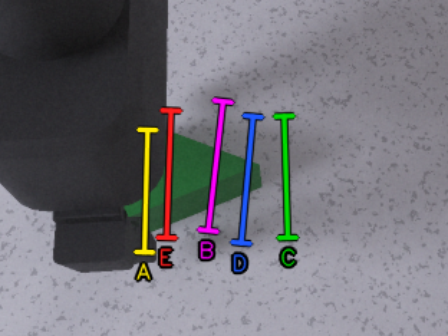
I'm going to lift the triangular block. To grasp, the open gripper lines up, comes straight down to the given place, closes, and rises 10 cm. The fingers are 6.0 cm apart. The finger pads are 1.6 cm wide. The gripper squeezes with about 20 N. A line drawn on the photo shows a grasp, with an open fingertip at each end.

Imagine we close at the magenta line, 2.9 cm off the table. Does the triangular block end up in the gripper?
No.
